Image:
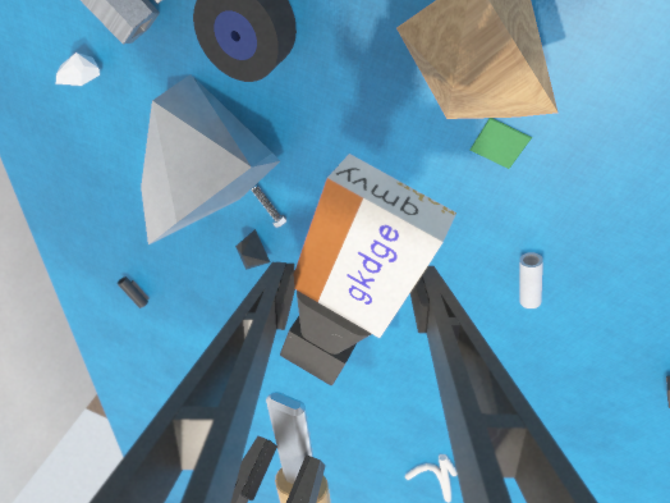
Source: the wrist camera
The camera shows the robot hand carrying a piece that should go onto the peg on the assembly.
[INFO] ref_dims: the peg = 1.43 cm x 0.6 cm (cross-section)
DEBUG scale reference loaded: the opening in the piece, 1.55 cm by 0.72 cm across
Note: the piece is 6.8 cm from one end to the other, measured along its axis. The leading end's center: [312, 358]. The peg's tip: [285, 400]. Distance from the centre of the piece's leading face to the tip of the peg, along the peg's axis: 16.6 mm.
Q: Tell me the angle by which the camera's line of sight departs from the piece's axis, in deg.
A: 32°
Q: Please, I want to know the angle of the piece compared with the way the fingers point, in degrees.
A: 68°
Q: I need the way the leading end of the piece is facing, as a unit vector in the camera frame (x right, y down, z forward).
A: [-0.30, 0.63, 0.72]
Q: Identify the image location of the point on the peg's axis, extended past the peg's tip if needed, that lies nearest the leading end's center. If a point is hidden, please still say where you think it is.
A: [278, 366]
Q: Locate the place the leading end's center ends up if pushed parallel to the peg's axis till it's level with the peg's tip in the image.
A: [317, 393]
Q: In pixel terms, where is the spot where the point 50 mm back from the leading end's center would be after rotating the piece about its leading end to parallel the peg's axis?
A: [294, 219]
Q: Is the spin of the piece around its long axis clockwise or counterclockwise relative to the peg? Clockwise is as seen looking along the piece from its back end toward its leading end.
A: Counterclockwise
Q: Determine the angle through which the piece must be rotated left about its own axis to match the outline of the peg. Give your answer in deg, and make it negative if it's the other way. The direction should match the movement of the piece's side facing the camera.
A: 4
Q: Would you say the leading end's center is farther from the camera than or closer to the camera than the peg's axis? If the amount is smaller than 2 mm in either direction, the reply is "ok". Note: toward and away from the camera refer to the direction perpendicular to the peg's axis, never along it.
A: ok
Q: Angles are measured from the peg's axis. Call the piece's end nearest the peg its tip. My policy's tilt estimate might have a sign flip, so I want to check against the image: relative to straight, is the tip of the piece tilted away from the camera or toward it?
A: The tip is tilted away from the camera.
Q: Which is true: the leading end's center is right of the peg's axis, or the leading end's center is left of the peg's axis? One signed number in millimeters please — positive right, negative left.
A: 10.8
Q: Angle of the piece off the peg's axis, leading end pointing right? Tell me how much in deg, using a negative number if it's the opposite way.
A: -17
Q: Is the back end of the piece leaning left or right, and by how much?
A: Right, 17°
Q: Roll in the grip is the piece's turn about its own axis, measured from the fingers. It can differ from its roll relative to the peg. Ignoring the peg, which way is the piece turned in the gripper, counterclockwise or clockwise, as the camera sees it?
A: It's turned clockwise in the gripper.
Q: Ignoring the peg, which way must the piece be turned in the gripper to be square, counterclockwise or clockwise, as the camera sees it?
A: It must be turned counterclockwise in the gripper.
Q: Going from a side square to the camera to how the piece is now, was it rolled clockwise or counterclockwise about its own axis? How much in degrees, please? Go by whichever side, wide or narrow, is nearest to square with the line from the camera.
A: Clockwise, 4°
